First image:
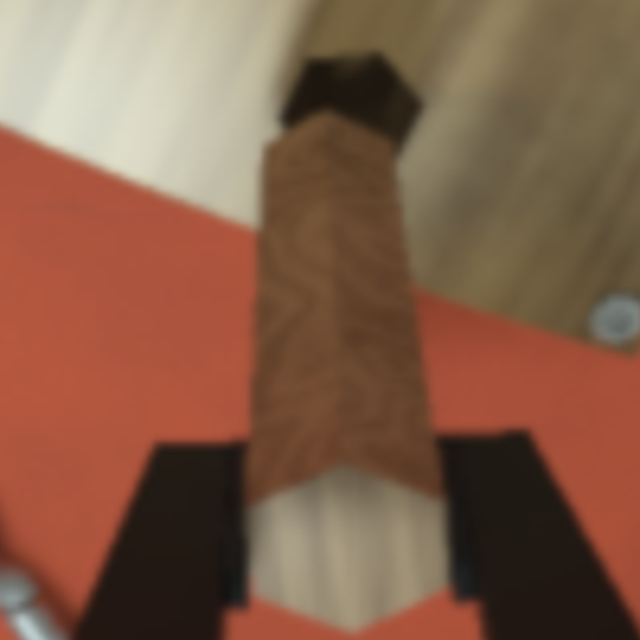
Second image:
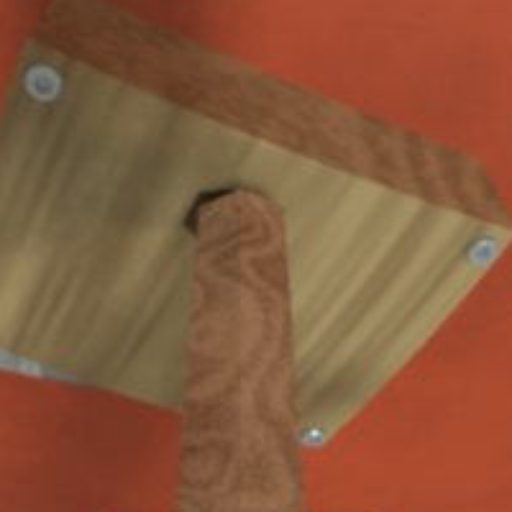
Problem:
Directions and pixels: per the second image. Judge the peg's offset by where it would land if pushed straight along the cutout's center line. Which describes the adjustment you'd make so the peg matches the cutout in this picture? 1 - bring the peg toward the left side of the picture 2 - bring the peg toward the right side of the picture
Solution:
1
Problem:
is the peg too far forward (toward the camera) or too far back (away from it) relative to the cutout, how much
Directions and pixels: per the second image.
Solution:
too far forward, 5 mm
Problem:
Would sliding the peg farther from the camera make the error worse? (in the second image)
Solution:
No
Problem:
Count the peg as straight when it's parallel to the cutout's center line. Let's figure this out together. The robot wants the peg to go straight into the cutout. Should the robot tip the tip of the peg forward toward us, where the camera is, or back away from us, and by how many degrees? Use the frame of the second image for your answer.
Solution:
Back away from us, 2.1 degrees.
